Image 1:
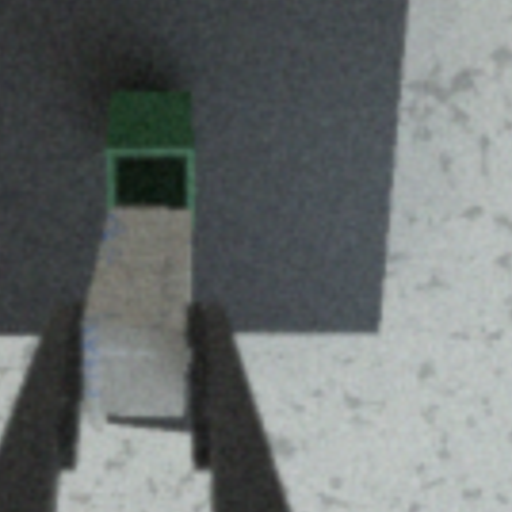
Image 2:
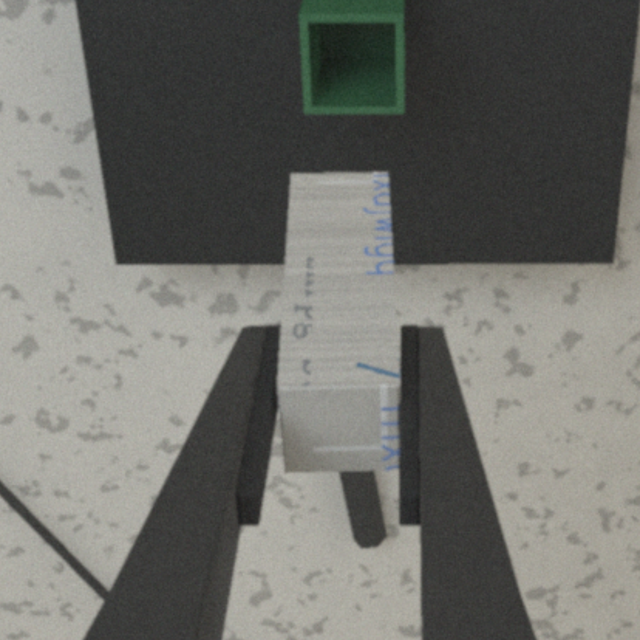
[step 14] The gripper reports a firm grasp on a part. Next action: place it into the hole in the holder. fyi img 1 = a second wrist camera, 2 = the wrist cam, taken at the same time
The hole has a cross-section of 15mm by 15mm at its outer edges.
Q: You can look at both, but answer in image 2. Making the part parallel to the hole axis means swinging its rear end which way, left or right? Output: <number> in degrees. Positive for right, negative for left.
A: -3.5
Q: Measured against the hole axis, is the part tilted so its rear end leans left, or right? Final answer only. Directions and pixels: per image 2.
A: Right
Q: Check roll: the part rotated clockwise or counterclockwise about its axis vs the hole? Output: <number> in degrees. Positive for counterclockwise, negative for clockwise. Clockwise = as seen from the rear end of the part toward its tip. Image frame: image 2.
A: -0.3
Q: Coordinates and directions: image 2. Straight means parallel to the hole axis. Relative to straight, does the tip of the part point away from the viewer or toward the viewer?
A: toward
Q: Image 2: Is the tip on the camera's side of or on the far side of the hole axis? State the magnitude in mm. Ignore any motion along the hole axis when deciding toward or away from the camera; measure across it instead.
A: Far side, 9 mm
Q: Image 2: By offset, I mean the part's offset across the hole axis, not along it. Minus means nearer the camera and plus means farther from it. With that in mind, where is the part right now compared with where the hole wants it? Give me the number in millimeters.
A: +9 mm
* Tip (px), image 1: (150, 246)
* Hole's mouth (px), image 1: (150, 188)
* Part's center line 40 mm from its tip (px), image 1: (136, 349)
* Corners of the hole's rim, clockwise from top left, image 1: (112, 154), (187, 154), (187, 220), (114, 220)
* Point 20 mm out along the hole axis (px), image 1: (150, 235)
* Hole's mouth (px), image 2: (352, 65)
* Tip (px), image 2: (341, 212)
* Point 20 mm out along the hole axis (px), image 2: (347, 106)
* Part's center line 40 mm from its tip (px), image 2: (340, 392)
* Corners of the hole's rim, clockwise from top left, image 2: (307, 22), (395, 22), (396, 106), (311, 106)
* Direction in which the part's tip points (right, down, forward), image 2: [-0.05, -0.64, 0.77]
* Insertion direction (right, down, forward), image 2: [-0.01, -0.53, 0.85]
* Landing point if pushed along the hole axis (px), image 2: (352, 114)
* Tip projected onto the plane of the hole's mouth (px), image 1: (152, 148)
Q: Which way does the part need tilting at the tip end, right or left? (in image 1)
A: Left
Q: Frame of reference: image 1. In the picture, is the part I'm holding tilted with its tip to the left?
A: No
